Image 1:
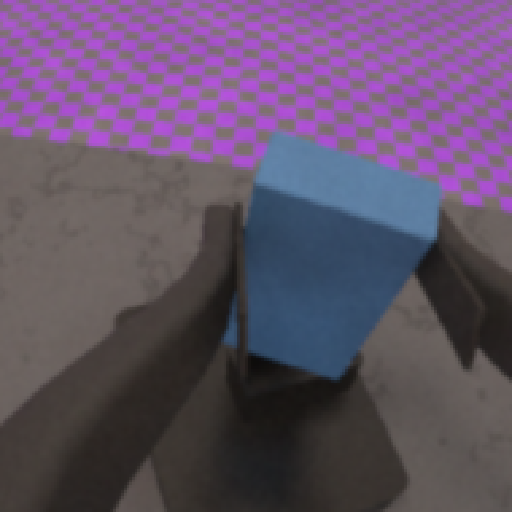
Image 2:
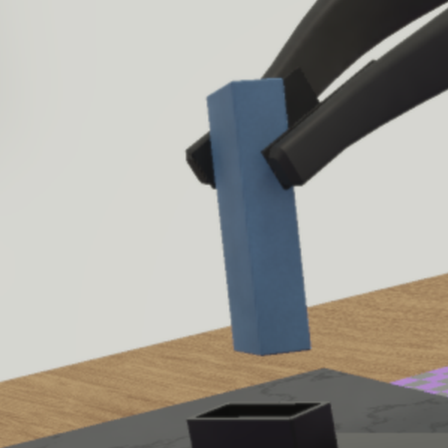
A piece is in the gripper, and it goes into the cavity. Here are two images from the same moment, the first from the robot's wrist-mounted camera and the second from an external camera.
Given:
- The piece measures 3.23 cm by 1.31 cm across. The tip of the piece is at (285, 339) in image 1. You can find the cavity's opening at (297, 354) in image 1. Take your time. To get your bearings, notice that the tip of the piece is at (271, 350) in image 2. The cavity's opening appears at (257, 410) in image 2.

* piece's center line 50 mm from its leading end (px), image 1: (330, 236)
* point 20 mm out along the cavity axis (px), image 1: (307, 317)
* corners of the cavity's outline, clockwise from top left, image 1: (234, 349), (339, 319), (358, 358), (250, 391)
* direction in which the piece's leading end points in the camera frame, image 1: [-0.10, 0.54, 0.84]
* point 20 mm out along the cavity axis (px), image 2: (244, 335)
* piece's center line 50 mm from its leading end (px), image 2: (250, 155)
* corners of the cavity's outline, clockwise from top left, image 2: (193, 417), (227, 403), (323, 403), (289, 417)
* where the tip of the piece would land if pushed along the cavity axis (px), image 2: (281, 408)
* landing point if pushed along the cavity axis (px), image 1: (279, 366)
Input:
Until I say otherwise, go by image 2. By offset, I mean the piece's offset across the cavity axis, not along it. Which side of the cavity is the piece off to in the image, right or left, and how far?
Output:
Right, 6.2 mm
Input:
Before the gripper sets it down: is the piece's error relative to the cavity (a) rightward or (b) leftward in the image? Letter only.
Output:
a
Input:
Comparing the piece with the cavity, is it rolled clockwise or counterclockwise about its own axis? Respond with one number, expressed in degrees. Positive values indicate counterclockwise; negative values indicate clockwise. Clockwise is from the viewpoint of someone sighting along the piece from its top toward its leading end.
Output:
-36
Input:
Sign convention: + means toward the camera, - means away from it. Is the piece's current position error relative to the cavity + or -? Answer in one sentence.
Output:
The error is +.
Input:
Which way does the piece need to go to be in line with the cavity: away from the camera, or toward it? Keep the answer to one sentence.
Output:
It needs to go away from the camera.
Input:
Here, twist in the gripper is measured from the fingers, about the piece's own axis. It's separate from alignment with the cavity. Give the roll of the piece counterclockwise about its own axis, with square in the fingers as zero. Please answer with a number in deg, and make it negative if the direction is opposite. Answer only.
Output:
-18
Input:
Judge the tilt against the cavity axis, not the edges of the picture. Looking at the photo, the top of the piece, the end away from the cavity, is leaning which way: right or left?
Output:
right
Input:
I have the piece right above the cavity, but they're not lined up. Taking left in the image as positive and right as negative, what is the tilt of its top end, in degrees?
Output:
-4°
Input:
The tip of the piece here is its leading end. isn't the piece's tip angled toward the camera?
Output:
yes
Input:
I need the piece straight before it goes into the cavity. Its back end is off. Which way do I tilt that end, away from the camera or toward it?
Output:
Toward the camera.
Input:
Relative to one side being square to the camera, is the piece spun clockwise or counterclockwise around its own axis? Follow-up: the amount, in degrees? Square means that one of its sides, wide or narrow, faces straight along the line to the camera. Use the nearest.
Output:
counterclockwise, 13°
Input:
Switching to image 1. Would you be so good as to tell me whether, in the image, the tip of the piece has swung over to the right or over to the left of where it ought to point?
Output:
It has swung 4° over to the left.
